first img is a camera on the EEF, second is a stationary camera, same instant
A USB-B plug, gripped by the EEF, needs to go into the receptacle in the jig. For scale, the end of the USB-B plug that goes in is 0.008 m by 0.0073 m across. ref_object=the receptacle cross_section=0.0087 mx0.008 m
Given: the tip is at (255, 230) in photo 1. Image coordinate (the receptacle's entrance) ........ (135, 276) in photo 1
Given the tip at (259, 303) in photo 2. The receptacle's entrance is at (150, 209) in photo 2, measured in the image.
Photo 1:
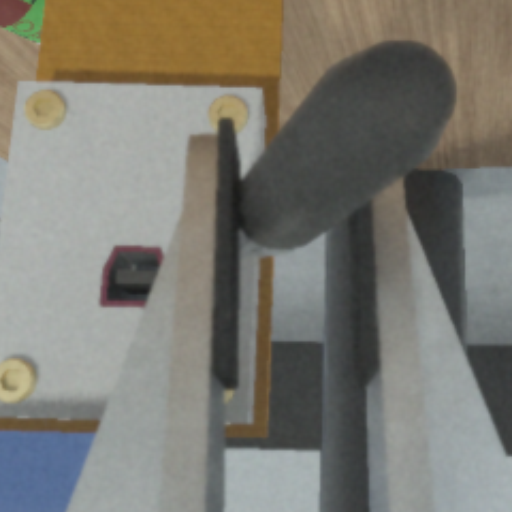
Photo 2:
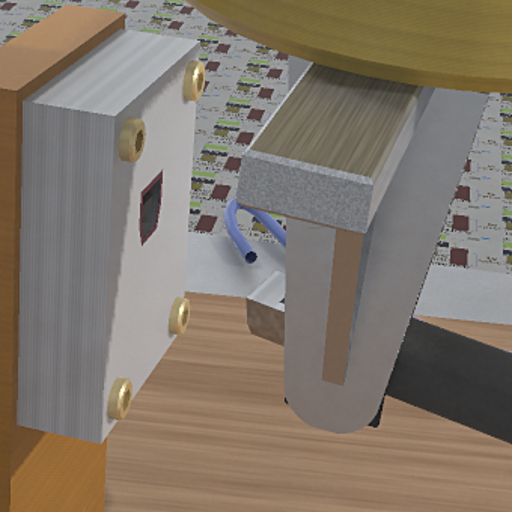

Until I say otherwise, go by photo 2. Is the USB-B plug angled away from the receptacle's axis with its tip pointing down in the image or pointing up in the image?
up
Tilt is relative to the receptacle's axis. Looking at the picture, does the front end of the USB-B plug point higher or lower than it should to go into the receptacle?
higher
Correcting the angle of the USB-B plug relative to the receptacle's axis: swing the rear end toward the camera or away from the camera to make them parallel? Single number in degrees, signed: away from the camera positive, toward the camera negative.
15
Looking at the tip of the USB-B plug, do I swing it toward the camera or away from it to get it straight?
Toward
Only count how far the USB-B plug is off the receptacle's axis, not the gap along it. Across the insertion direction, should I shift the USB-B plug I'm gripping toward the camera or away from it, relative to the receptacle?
I should shift it away from the camera.
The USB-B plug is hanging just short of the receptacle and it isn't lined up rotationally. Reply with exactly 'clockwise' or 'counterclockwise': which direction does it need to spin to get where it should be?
clockwise
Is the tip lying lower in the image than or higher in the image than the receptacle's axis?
lower
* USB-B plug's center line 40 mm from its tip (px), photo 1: (363, 127)
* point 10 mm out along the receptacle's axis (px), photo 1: (122, 264)
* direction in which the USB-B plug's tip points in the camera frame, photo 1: [-0.30, 0.26, 0.92]
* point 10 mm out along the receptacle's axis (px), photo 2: (208, 219)
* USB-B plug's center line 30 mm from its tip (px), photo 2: (444, 373)
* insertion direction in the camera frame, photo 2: [-0.96, -0.16, 0.25]
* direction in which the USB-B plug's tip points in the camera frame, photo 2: [-0.83, -0.27, 0.49]
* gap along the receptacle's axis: 24 mm
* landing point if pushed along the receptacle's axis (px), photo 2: (105, 273)
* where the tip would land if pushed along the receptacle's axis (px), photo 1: (263, 265)
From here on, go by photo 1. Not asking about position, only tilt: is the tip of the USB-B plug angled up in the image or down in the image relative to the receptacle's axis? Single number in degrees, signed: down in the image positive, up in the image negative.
1
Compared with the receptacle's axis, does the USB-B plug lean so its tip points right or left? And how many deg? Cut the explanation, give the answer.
left, 17°
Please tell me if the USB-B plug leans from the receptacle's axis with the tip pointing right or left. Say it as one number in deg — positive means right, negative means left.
-17
